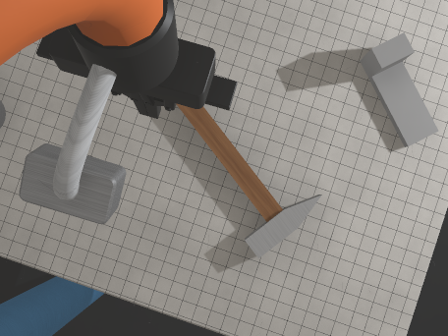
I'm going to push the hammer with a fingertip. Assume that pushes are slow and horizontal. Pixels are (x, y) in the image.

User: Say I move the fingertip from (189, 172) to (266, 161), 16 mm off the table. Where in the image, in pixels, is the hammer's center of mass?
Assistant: (272, 217)

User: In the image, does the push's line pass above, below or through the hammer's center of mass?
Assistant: Above it

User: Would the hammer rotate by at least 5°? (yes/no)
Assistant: yes
